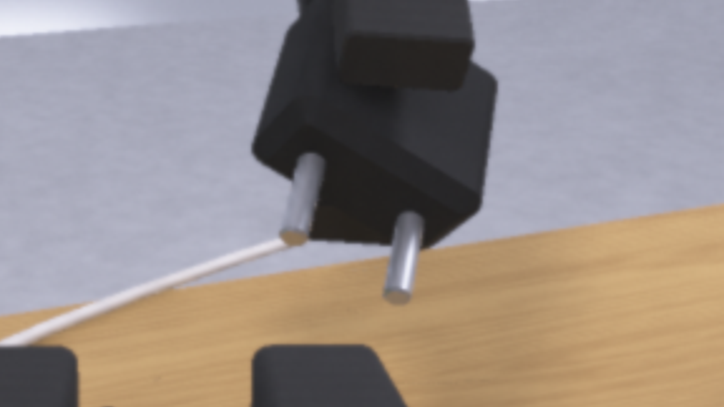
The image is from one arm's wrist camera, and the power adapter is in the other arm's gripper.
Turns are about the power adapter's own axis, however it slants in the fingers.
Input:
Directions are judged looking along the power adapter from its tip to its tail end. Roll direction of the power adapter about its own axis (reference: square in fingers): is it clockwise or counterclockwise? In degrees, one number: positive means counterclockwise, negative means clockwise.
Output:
-25

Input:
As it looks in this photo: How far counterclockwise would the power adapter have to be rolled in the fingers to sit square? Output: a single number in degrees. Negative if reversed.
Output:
25
